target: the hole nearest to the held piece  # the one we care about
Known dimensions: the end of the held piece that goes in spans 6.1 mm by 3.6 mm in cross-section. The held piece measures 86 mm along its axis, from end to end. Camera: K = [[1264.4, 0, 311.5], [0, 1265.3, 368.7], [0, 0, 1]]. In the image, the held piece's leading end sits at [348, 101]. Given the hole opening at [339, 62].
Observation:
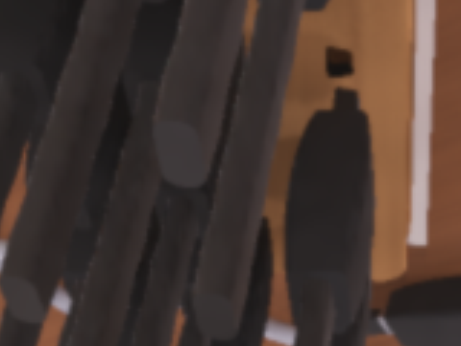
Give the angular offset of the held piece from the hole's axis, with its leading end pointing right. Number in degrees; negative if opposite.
-1
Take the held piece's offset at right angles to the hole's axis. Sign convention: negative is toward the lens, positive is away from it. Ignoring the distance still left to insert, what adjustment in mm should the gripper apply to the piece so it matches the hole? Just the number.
1.3
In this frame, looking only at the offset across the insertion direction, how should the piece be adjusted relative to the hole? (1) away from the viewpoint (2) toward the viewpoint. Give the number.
1
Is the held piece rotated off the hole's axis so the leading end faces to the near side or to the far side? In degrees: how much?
far side, 7°
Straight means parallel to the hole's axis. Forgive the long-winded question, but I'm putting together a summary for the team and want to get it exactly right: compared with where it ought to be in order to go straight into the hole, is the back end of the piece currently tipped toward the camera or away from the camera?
Toward
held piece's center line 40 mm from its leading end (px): [318, 301]
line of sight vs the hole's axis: 46°
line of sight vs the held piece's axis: 40°
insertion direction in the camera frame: [0.14, -0.85, 0.51]
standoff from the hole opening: 8.6 mm
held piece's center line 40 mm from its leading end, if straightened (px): [311, 323]
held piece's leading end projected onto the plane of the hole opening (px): [355, 59]
